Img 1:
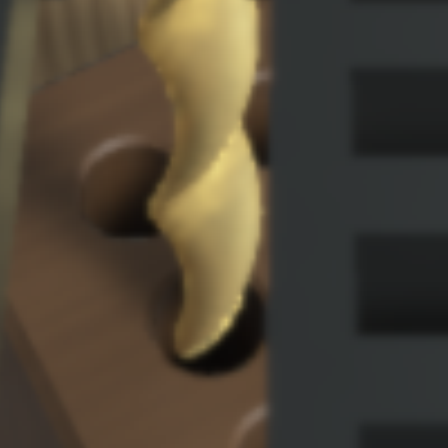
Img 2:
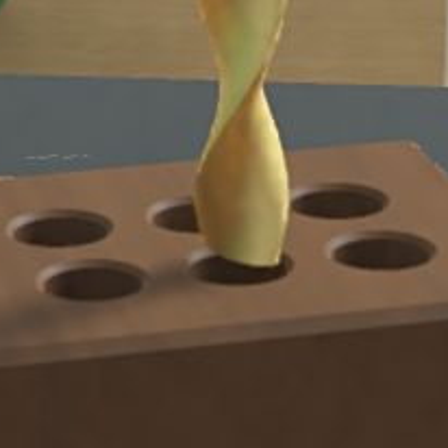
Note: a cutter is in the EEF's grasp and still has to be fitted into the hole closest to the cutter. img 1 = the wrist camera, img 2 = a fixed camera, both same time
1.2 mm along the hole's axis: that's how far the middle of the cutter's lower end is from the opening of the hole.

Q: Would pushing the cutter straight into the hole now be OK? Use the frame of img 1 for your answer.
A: Yes. It's lined up and straight, so slide it straight in.
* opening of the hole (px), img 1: (210, 317)
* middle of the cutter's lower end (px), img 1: (209, 312)
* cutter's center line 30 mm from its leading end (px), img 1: (198, 79)
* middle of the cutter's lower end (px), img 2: (241, 252)
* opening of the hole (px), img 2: (237, 264)
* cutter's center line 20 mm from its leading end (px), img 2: (241, 38)
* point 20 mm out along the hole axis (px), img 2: (237, 51)
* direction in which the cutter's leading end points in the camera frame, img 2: [0.03, 0.94, 0.35]
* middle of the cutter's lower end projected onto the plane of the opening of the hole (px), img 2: (241, 265)
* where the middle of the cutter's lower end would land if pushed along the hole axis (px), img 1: (209, 321)
